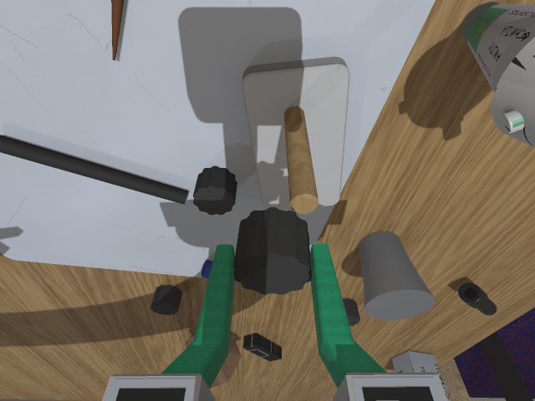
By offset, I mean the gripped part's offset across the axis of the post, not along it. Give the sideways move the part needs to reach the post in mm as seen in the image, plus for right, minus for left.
+9.6 mm

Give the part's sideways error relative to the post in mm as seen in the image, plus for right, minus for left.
-9.6 mm

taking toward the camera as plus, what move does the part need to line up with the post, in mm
+7.6 mm

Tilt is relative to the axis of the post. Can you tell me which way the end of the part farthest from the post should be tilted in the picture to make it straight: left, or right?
Right

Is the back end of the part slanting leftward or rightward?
It slants leftward.

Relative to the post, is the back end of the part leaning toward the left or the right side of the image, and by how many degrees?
Toward the left side, 2.5 degrees
